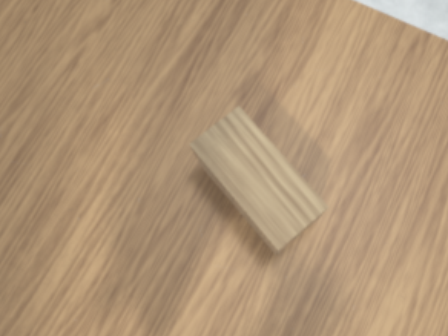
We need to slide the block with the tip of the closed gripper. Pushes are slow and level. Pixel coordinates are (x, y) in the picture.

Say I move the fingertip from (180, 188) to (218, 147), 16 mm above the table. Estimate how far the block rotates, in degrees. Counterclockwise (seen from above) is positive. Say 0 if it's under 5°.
-32
